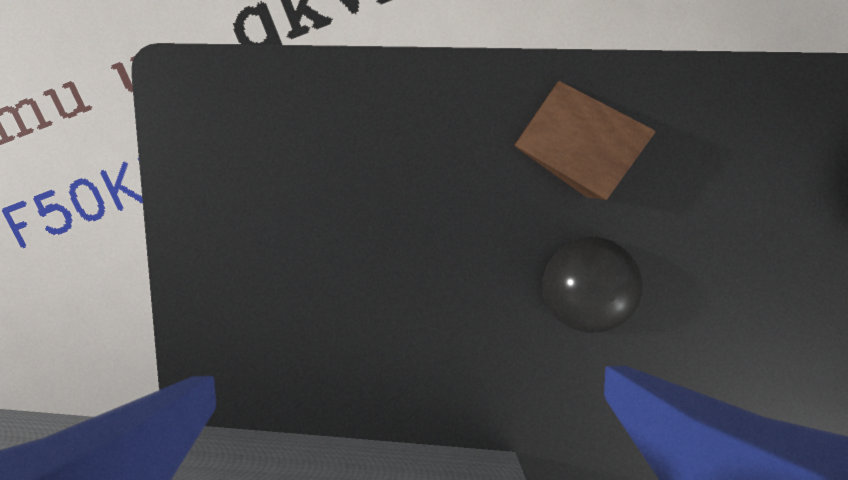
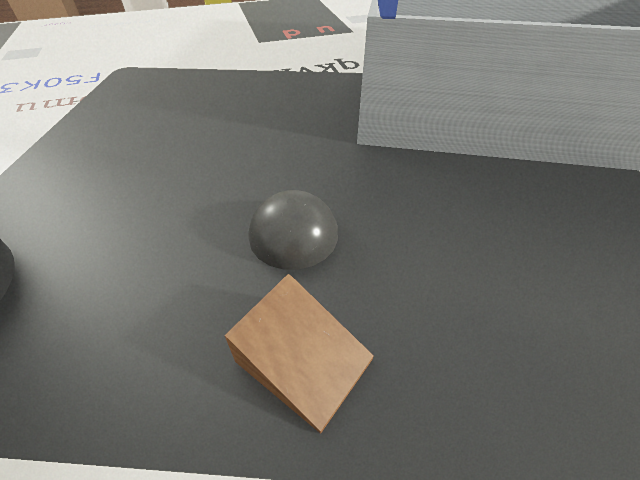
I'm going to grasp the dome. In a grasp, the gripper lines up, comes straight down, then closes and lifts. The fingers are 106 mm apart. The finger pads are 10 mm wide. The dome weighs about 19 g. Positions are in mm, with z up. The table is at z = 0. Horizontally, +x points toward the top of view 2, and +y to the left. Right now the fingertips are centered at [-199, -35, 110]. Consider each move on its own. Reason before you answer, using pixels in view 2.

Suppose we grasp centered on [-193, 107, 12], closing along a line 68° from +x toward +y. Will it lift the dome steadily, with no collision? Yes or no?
Open fingertips: [123, 195] and [289, 245]
Their height above the table: 12 mm
Way in: a finger hits the dome at [292, 232].
Answer: No

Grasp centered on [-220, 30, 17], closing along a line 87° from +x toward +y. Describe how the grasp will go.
Open fingertips: [236, 245] and [457, 253]
Their height above the table: 17 mm
Way in: clear.
Between the pads: nothing. They close 1 mm to the side of it.
Answer: The fingers miss it, and close on air.
